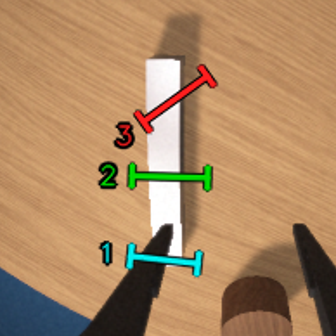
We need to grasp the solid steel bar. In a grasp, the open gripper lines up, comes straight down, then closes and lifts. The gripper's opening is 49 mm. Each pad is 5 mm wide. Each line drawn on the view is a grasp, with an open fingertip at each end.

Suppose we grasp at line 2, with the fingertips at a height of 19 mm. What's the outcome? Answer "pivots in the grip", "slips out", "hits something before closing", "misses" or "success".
success
